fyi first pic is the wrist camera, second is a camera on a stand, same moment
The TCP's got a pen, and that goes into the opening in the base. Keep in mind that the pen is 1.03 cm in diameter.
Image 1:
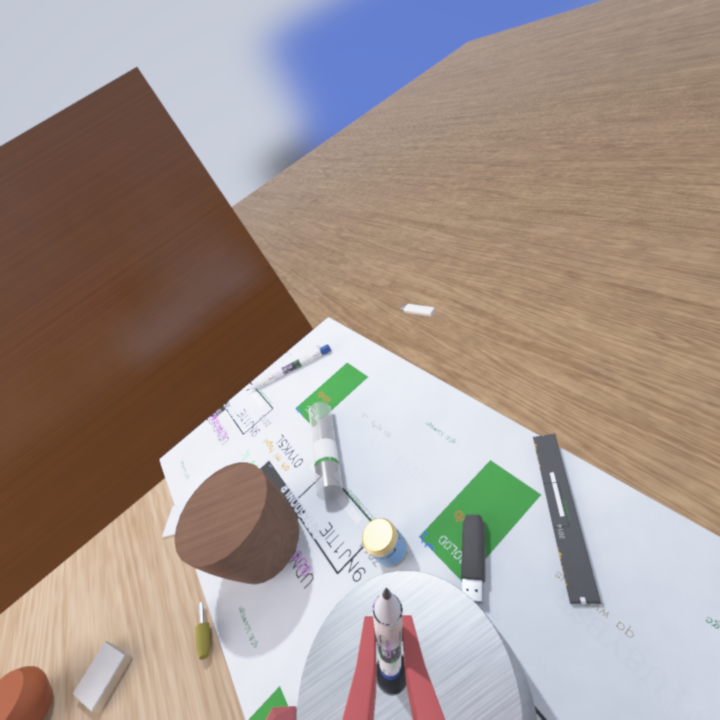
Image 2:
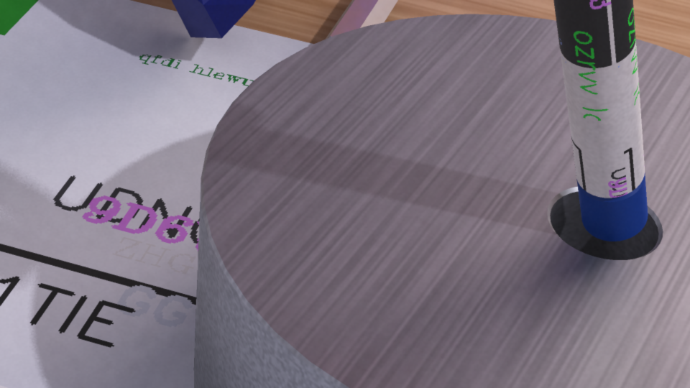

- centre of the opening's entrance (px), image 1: [392, 672]
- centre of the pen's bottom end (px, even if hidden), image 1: [390, 667]
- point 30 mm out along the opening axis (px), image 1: [368, 658]
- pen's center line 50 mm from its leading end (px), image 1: [389, 643]
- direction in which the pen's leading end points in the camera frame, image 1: [0.06, 0.72, 0.69]
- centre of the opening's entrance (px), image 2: [604, 221]
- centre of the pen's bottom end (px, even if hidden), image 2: [614, 219]
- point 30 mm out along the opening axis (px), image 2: [648, 64]
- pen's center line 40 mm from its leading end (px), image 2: [597, 38]
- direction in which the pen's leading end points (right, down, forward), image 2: [0.21, 0.63, 0.75]
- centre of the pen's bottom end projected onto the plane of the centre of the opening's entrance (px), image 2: [612, 227]
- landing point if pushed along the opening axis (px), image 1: [391, 668]

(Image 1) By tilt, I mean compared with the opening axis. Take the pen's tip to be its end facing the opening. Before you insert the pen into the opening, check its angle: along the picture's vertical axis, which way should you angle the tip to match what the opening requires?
Up

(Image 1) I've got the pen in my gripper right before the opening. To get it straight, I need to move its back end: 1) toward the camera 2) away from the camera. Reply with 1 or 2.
2

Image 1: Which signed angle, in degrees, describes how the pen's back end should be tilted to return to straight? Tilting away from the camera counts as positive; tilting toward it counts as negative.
+19°

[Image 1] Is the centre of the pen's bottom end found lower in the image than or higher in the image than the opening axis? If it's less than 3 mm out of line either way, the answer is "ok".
ok

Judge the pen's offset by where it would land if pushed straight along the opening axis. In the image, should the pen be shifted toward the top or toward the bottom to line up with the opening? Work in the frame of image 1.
Toward the bottom

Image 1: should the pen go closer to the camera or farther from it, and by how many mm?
closer to the camera, 1 mm

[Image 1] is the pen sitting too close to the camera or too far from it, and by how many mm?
too far from the camera, 1 mm

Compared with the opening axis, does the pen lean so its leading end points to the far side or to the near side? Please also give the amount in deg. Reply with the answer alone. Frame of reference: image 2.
far side, 17 deg

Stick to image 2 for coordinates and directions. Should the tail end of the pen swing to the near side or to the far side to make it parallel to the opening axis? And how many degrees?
far side, 17 deg
